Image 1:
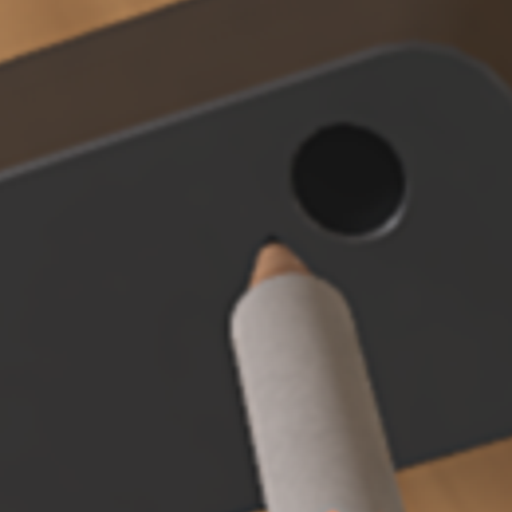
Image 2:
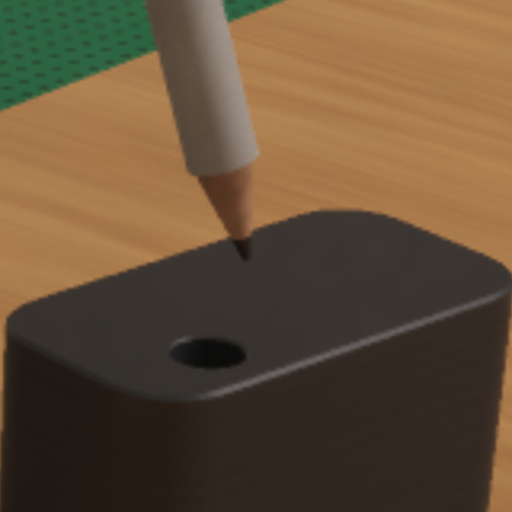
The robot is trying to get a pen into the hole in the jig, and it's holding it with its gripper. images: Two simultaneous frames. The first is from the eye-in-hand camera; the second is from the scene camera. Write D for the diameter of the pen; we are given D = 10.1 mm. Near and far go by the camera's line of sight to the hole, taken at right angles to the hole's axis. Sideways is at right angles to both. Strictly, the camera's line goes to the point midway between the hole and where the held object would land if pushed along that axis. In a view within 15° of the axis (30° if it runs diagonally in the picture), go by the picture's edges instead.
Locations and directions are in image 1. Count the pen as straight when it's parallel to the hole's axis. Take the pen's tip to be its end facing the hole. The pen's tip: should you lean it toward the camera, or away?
away
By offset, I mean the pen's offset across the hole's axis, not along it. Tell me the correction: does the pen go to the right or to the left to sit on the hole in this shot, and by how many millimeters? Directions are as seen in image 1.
To the right, 4.6 millimeters
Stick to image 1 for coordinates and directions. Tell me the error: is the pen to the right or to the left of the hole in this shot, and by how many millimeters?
To the left, 4.6 millimeters
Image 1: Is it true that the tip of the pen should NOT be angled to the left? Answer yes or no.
yes
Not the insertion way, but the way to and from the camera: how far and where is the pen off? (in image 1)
3.1 mm too far from the camera
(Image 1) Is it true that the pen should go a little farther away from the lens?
No
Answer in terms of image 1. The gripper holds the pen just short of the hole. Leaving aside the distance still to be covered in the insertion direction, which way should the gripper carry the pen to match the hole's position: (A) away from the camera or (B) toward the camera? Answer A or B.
B
